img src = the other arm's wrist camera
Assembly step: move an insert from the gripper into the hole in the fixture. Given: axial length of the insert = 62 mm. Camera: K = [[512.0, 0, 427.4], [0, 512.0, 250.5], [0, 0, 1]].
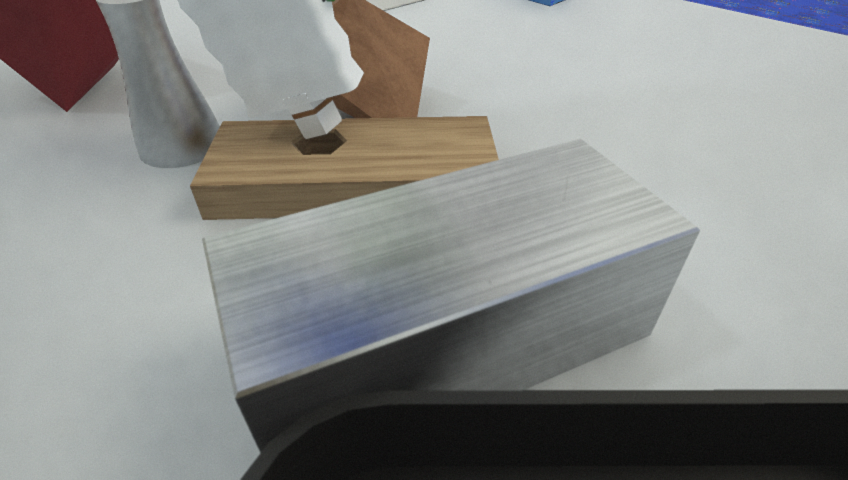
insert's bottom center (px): (321, 126)
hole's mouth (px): (318, 141)
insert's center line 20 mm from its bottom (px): (291, 68)
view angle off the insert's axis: 67°
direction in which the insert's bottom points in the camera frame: [0.32, 0.70, 0.64]
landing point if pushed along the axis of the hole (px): (323, 135)
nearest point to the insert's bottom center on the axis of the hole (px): (317, 132)

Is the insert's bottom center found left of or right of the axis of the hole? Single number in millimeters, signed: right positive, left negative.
1.6

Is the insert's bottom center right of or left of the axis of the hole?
right

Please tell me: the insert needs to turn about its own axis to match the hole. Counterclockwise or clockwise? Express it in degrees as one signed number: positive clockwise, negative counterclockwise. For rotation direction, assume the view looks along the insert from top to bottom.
-10

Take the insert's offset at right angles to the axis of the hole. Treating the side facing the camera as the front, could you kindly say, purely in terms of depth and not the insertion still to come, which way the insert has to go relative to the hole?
Toward the front

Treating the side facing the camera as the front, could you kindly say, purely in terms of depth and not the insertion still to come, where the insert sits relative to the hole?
Behind it

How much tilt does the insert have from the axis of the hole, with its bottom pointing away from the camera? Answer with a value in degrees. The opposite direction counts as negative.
-5

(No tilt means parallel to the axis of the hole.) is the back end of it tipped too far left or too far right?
left
